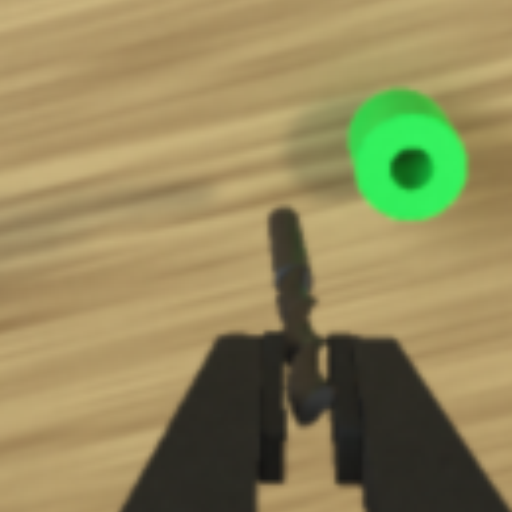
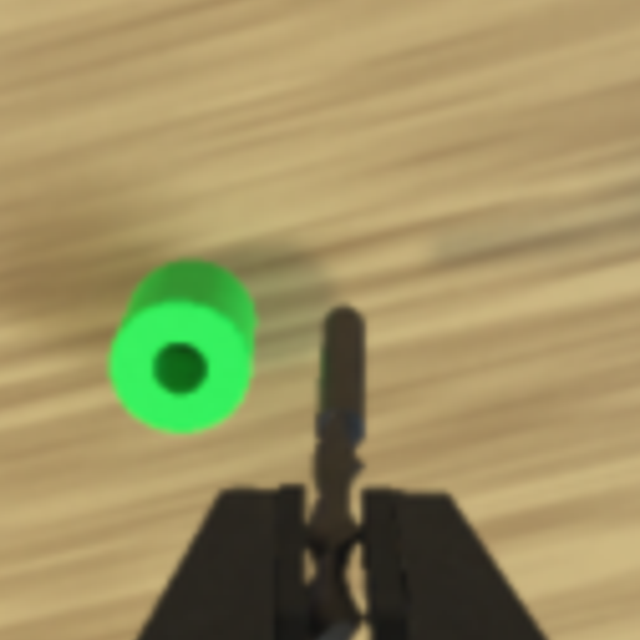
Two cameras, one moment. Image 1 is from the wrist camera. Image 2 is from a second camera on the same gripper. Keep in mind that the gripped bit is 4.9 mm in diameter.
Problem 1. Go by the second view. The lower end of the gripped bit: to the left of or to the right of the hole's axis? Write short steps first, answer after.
Leading end at (344,323), hole at (179,368)
Gap along the axis ≈ 3.9 mm
Pushed straight in, it lands at (343,313)
Its miss has a component of 158.1 px to the right
Scale that way ≈ 8.38 px/mm
Offset = 158.1 / 8.38 = 18.9 mm
Answer: right

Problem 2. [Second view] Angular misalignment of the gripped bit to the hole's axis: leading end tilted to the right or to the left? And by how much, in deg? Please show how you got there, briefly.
Leading end at (344,323)
50 mm back along its center line: (335,547)
If it were straight, that would be at (362,514)
The difference has a component of 23.0 px to the left
At about 12.19 px/mm, that's 23.0 / 12.19 = 1.9 mm
Its back end leans asin(1.9 / 50) = 2° that way, so its leading end points to the right
Answer: 2 deg right

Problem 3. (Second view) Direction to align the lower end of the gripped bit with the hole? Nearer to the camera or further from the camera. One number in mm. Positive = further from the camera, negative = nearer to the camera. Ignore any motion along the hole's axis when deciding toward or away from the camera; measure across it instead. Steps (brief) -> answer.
The second view: leading end at (344,323), hole at (179,368)
The first view: leading end at (283,221), hole at (411,168)
Let g be the gap along the axis, d the offset away from the second view's camera, and s the offset to the right in the second view
s ≈ 18.9 mm
In the second view it looks -9.4 mm out along the axis: 0.35 g + 0.92 d - 0.15 s = -9.4
In the first view it looks 0.1 mm out along the axis: 0.3 g - 0.84 d - 0.45 s = 0.1
Solving: g = 4.2 mm, d = -8.7 mm
Answer: 8.7

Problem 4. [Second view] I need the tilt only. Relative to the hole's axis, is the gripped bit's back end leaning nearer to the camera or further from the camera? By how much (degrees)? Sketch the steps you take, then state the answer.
Leading end at (344,323)
50 mm back along its center line: (335,547)
If it were straight, that would be at (362,514)
The difference has a component of 35.0 px further from the camera
At about 11.1 px/mm, that's 35.0 / 11.1 = 3.2 mm
Its back end leans asin(3.2 / 50) = 4° that way, so its leading end points nearer to the camera
Answer: 4 deg further
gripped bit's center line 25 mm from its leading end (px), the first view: (292,274)
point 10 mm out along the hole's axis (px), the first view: (419,188)
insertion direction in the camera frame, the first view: [0.00, -0.25, 0.97]
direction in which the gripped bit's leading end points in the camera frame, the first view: [-0.04, -0.19, 0.98]
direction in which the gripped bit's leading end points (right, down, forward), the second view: [0.04, -0.30, 0.95]
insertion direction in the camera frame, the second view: [0.00, -0.25, 0.97]
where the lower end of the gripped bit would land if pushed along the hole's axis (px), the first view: (283,212)

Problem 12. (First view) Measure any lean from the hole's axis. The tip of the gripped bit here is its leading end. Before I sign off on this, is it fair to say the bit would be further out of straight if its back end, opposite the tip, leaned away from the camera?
No

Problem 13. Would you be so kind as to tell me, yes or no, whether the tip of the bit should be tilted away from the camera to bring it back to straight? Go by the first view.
No
